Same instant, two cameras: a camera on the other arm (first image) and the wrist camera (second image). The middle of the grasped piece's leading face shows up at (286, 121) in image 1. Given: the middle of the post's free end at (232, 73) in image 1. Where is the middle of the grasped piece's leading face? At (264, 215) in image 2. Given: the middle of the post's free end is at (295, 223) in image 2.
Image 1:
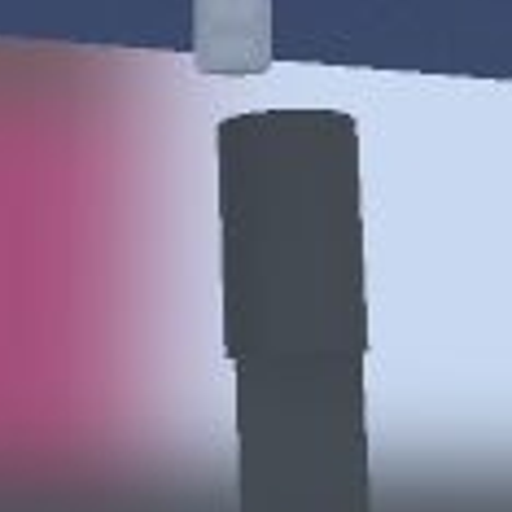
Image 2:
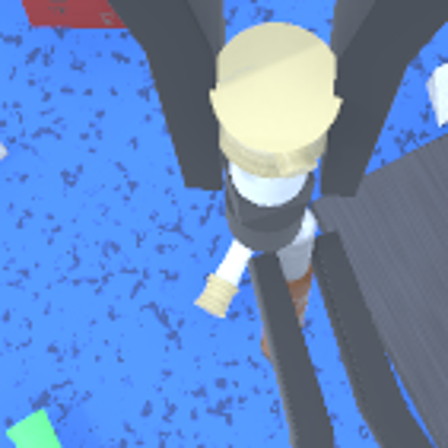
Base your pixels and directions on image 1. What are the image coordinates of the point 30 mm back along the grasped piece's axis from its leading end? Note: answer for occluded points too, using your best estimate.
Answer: (303, 506)
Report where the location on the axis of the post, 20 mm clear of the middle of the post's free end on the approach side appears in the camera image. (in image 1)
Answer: (230, 327)
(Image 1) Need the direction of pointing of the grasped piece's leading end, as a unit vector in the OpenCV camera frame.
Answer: [-0.04, -0.98, 0.20]
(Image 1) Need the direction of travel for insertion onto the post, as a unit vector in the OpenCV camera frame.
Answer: [0.00, -1.00, 0.08]
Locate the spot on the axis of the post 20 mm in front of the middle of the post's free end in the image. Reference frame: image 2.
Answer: (301, 177)
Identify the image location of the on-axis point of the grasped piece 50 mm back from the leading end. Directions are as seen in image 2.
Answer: (272, 129)
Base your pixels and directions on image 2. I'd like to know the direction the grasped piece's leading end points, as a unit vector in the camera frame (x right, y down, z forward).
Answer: [-0.01, 0.09, 1.00]
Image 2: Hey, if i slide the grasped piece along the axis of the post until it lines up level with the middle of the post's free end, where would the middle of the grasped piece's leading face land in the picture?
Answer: (264, 222)
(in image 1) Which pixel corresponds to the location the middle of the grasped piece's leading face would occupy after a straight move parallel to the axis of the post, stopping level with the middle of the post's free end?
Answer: (287, 75)
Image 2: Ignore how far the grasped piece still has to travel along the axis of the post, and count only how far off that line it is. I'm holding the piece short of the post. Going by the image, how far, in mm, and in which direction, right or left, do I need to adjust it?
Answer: 5 mm, right
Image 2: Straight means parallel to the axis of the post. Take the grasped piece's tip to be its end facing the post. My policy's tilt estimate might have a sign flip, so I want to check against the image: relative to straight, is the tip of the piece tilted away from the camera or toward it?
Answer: The tip is tilted away from the camera.
